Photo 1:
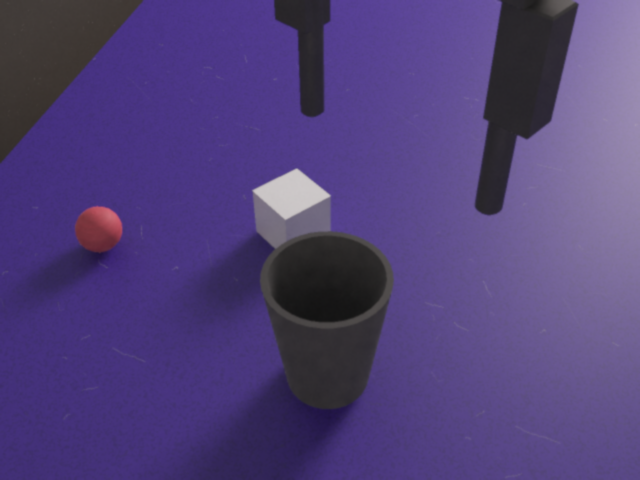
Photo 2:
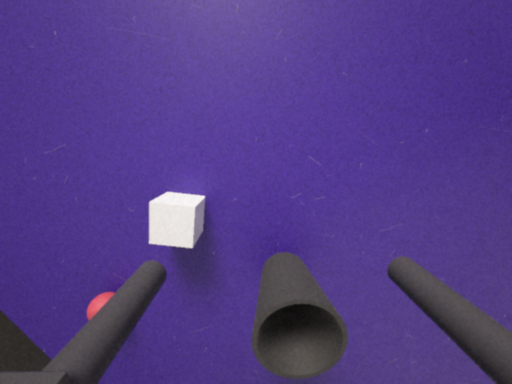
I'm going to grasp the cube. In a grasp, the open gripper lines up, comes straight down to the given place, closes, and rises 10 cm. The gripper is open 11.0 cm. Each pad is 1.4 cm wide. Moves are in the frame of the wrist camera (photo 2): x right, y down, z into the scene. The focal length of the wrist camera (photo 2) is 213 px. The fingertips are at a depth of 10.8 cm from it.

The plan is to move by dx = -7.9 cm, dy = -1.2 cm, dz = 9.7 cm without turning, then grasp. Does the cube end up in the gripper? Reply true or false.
true

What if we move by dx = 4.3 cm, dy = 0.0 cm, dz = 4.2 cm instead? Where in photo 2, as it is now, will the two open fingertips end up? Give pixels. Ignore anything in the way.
(253, 249) and (410, 246)

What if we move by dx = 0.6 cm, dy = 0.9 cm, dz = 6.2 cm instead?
(208, 253) and (346, 251)

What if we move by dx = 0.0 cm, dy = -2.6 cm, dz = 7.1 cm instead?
(202, 208) and (334, 206)

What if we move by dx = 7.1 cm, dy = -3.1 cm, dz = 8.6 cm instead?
(285, 202) and (406, 200)

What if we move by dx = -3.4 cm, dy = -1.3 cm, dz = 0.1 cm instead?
(102, 244) and (317, 240)

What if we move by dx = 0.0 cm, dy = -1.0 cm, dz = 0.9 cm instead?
(174, 247) and (375, 243)
